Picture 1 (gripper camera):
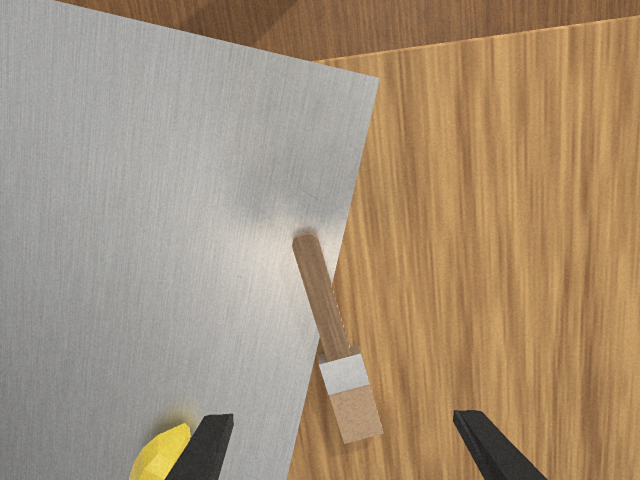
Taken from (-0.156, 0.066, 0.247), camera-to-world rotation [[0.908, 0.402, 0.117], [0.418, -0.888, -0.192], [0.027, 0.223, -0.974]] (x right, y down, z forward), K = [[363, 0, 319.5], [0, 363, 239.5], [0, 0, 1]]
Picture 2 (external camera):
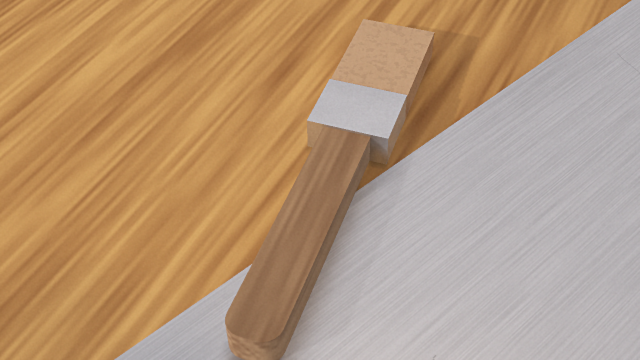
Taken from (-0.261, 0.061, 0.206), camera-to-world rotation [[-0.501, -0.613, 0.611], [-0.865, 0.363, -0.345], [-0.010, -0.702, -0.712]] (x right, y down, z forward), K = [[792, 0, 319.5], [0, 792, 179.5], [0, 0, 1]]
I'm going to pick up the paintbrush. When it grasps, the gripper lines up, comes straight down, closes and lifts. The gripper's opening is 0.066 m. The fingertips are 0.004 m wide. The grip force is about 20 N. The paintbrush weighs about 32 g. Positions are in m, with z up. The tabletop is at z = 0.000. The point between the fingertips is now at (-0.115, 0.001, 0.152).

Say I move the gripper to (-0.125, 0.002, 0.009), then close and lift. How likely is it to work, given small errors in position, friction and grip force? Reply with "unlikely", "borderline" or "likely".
borderline
